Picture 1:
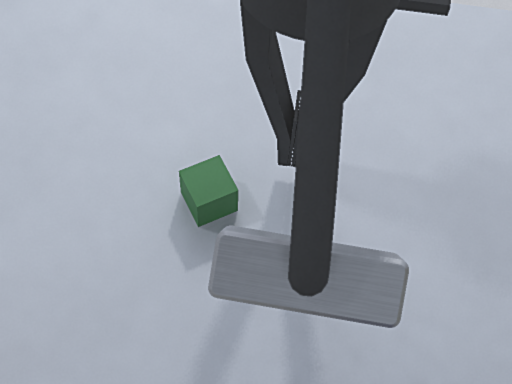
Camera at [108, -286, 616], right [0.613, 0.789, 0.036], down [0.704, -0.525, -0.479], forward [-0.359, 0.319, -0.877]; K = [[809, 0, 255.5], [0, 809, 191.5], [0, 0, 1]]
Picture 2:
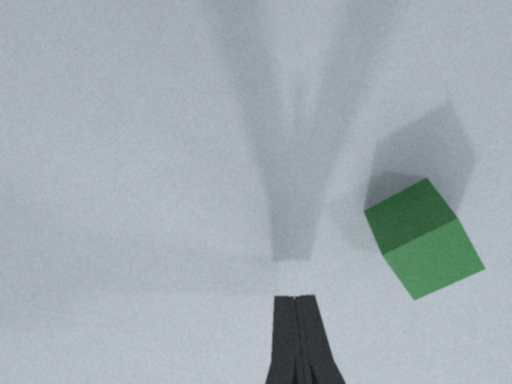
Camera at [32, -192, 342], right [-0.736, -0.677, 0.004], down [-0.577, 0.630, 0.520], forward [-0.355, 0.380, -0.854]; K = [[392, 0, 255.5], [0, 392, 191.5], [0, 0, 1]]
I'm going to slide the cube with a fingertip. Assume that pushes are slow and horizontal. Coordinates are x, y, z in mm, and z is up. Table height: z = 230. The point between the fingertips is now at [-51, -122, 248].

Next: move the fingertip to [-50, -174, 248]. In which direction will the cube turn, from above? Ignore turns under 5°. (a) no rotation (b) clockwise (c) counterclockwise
b
